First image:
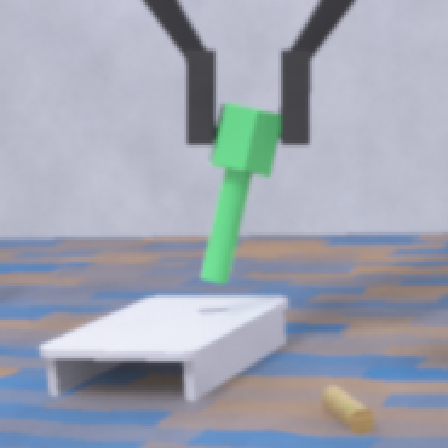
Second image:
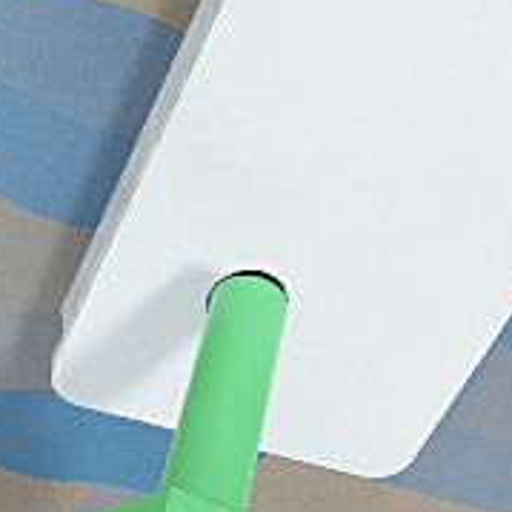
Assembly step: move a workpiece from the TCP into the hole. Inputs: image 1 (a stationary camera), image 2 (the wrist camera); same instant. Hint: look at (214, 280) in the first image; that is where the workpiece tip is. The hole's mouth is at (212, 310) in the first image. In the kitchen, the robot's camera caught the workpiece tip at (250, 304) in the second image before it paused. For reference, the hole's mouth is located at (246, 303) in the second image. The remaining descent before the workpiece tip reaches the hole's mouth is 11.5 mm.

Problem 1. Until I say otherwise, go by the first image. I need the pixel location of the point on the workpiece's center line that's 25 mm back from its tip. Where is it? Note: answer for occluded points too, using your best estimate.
(230, 206)
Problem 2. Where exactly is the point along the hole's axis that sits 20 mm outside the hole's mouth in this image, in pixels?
(208, 251)
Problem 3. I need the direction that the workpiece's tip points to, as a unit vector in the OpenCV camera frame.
[-0.21, 0.97, 0.14]
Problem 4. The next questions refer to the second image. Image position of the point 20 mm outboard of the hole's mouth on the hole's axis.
(268, 409)
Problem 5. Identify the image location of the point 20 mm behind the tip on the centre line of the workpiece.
(219, 430)
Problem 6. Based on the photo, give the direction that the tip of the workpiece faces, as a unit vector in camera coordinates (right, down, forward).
[0.21, -0.63, 0.75]
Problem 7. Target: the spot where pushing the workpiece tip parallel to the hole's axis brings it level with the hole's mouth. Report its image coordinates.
(238, 247)
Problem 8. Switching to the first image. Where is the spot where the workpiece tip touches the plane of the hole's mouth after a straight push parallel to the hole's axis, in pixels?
(216, 314)
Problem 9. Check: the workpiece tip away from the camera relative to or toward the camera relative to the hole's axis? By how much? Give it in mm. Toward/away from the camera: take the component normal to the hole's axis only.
Toward, 8.9 mm
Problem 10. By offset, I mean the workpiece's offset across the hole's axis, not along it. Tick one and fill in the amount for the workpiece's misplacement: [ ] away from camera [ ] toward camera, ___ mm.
Toward camera, 8.9 mm
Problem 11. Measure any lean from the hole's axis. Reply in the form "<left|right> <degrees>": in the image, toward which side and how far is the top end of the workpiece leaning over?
right 17
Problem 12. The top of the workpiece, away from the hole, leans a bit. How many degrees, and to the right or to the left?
17° to the right
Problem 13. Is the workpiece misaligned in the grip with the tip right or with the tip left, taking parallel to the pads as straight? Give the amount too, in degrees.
Left, 12°
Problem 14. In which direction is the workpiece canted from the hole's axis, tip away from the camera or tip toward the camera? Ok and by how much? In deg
Toward, 4°
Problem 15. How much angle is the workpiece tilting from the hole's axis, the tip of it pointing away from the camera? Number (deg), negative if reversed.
-4
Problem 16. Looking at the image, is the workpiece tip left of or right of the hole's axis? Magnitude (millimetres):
Right, 1.2 mm
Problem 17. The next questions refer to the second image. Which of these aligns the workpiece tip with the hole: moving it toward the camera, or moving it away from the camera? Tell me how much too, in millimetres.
Away, 9.0 mm
